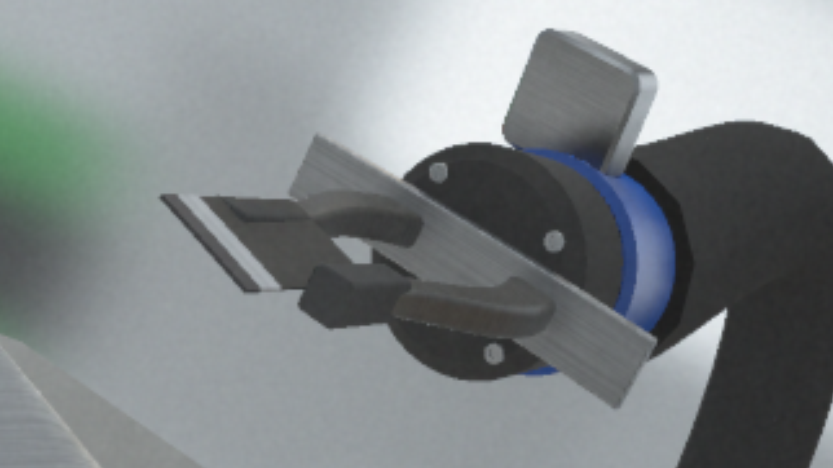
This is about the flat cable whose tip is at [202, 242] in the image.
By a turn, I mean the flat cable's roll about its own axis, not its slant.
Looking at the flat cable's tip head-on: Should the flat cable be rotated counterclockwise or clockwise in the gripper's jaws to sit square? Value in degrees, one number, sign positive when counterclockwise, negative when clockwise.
13
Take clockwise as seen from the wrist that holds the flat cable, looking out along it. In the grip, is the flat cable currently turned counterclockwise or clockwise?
Counterclockwise
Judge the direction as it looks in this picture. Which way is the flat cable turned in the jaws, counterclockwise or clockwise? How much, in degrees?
Clockwise, 13°
